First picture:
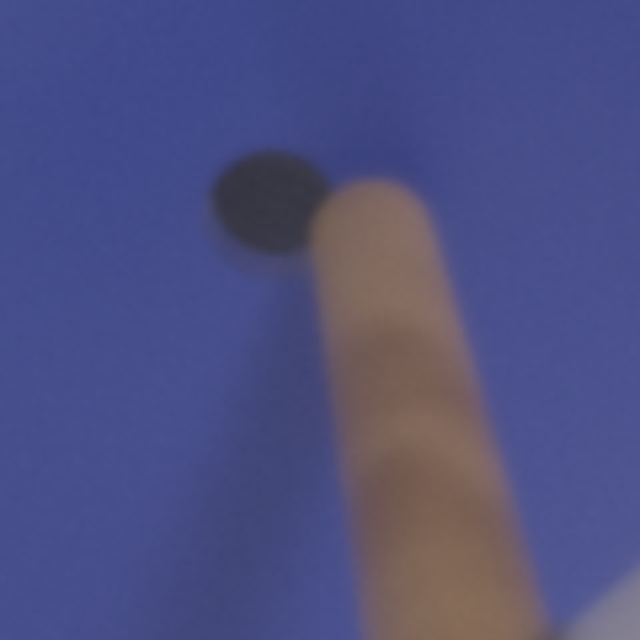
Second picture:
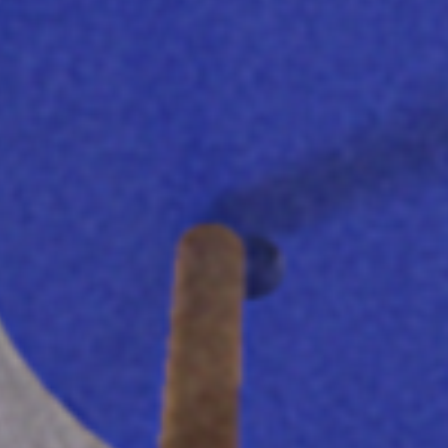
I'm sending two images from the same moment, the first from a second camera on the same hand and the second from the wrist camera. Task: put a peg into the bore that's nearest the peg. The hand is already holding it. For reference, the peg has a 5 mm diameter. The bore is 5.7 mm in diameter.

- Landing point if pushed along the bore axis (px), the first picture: (373, 219)
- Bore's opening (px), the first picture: (271, 215)
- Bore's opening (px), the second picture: (248, 268)
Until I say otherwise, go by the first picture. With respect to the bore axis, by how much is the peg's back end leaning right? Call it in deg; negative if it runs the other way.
5
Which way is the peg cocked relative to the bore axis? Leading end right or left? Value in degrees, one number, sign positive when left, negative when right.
5
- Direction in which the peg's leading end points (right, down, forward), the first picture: [-0.09, -0.13, 0.99]
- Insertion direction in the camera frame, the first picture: [0.00, -0.16, 0.99]
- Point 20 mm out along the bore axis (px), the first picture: (235, 370)
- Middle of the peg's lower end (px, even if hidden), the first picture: (372, 236)
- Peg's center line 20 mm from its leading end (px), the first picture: (402, 379)
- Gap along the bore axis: 2.5 mm
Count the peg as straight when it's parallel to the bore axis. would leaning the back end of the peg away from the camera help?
yes
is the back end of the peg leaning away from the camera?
no
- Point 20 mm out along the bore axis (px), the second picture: (270, 423)
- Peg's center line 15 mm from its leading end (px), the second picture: (204, 356)
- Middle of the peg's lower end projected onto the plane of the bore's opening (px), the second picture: (208, 233)
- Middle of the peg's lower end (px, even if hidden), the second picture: (210, 249)
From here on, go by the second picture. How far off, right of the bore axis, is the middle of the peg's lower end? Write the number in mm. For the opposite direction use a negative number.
-2.6
